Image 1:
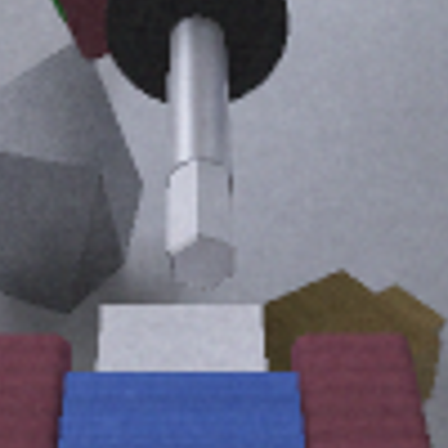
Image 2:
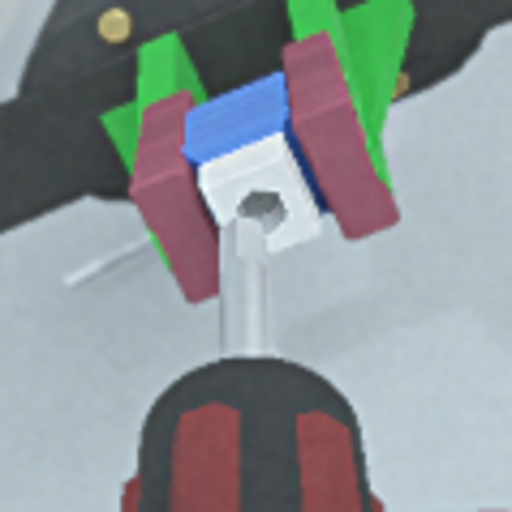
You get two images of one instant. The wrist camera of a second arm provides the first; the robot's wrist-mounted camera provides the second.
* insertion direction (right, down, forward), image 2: [0.00, -0.52, 0.86]
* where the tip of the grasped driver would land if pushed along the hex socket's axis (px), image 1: (203, 341)
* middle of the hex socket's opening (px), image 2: (261, 213)
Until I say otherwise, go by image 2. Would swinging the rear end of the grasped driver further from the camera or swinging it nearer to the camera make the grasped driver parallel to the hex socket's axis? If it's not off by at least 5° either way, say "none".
none
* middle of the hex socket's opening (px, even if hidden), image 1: (181, 366)
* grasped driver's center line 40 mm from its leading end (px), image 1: (196, 15)
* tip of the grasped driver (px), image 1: (202, 264)
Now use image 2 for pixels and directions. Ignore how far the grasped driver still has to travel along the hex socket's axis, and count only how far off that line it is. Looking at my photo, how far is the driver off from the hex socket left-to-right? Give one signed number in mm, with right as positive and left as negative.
-2.0 mm
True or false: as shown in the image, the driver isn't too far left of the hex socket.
False
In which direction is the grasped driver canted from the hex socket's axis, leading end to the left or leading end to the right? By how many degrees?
0°
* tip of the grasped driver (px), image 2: (243, 235)
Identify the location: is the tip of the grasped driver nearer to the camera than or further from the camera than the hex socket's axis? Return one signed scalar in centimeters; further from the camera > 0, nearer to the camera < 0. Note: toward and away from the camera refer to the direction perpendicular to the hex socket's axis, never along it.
-0.14
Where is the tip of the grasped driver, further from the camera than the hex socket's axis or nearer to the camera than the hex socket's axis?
nearer
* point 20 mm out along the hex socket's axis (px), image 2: (267, 301)
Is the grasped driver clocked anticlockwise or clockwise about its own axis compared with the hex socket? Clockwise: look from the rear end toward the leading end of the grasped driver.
clockwise
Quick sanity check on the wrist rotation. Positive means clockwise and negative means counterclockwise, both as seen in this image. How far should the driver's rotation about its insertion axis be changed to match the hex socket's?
-8°
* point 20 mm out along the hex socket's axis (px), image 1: (181, 195)
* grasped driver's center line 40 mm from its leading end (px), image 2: (251, 471)
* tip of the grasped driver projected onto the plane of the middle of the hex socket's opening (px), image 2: (242, 202)
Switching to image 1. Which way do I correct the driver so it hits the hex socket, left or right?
left
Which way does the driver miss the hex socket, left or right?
right
